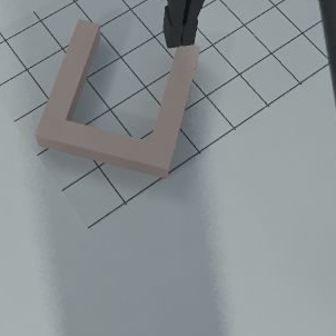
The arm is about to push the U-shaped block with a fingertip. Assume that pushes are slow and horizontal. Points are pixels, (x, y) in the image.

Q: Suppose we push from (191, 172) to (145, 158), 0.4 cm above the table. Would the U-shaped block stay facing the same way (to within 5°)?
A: No.
